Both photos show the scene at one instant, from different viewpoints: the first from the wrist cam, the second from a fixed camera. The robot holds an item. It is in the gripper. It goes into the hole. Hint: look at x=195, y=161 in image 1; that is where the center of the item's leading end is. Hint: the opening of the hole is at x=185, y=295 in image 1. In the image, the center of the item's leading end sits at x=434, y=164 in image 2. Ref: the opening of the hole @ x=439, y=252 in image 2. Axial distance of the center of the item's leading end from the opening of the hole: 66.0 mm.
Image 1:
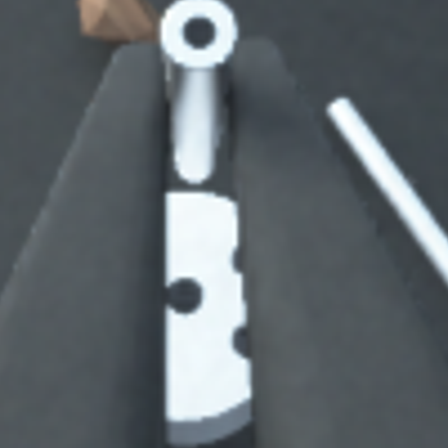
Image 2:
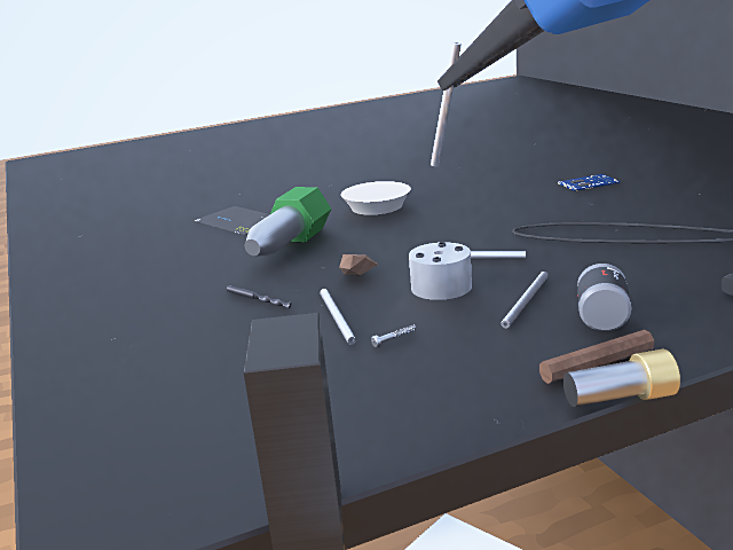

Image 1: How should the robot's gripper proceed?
Swing the item's tail end 16 degrees to the far side, pivoting on its leading end. Move the item 3.4 mm left and 1.6 mm to the near side. Then slide it straight in.

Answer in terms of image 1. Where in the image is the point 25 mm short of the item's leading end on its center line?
x=196, y=139

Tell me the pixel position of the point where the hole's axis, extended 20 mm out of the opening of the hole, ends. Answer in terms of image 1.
x=182, y=265

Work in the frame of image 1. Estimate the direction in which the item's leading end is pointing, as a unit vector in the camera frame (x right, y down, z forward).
[-0.03, 0.29, 0.96]

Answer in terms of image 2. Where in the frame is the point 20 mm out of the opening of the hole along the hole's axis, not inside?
x=437, y=227

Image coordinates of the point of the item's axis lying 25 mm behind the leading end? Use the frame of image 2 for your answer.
x=440, y=132

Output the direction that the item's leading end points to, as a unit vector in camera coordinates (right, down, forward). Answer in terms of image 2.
[-0.12, 0.84, 0.52]

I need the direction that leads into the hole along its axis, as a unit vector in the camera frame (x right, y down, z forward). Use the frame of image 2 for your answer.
[0.09, 0.92, 0.38]

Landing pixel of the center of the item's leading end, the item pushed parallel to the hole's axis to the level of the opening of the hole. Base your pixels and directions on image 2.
x=439, y=250

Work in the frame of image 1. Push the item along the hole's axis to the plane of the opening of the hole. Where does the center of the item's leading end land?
x=201, y=286

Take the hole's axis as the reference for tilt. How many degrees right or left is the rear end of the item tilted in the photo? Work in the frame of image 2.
13° right.

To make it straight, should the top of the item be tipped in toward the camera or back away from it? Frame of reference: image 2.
It should be tipped 9 degrees back away from the camera.

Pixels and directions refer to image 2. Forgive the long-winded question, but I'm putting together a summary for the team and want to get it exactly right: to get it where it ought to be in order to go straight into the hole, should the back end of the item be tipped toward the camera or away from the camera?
Away
